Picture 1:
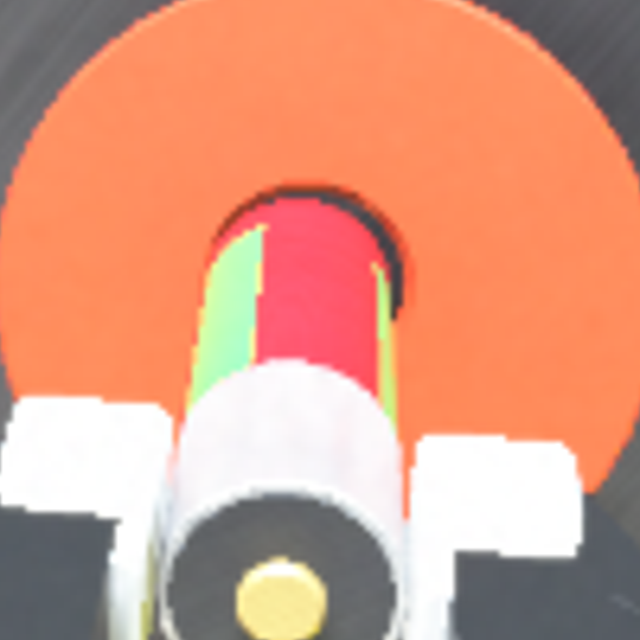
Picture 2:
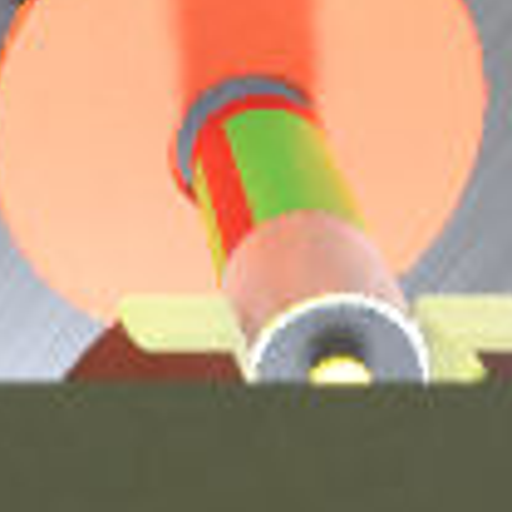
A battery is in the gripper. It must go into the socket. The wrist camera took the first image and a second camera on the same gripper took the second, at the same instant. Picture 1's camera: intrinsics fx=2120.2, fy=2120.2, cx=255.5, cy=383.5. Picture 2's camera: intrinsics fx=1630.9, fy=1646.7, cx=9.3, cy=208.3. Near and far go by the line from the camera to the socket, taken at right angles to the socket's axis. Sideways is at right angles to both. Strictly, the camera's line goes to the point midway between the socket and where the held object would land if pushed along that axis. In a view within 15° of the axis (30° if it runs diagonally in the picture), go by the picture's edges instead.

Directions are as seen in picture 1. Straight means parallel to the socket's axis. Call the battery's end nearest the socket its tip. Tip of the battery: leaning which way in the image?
Left
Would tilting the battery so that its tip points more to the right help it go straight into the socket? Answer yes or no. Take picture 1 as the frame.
yes
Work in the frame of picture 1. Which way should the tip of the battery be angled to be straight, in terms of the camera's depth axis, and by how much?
Away from the camera, 3°
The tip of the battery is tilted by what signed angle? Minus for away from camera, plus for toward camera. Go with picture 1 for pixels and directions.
+3°
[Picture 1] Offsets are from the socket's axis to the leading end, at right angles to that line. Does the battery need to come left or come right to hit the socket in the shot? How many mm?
Right, 0.9 mm
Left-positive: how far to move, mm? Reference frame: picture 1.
-0.9 mm
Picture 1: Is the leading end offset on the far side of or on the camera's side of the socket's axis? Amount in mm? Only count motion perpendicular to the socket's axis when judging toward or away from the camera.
camera's side, 0.2 mm
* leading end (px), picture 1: (297, 286)
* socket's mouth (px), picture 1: (309, 286)
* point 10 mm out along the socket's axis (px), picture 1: (296, 322)
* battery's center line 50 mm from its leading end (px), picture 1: (281, 597)
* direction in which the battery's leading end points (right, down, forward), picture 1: [0.04, -0.39, 0.92]
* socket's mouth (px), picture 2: (247, 147)
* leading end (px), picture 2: (258, 158)
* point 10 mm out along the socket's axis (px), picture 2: (267, 188)
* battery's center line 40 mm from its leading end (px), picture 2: (317, 325)
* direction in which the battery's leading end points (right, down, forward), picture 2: [0.02, -0.37, 0.93]
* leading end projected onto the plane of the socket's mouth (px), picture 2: (254, 150)
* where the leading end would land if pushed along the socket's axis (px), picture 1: (299, 280)
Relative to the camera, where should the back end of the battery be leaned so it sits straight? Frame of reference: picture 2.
Away from the camera
